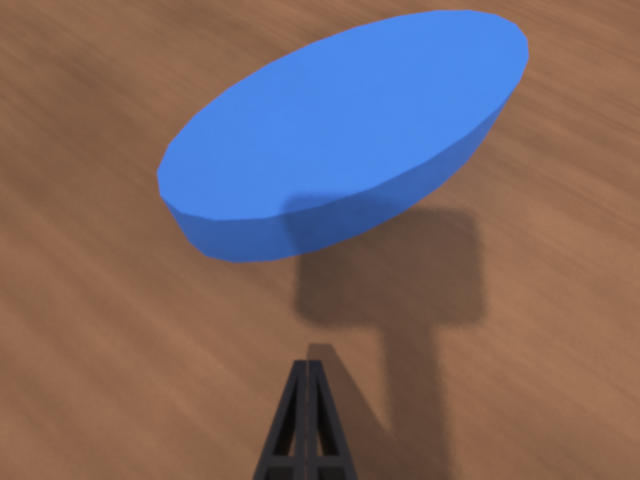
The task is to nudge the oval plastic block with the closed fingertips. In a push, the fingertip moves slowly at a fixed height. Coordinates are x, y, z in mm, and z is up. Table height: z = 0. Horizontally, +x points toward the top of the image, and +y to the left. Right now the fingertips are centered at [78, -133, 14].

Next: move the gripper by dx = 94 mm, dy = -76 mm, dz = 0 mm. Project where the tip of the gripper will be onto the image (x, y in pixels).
[519, 110]

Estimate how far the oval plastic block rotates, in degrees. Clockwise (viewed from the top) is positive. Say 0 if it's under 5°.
0
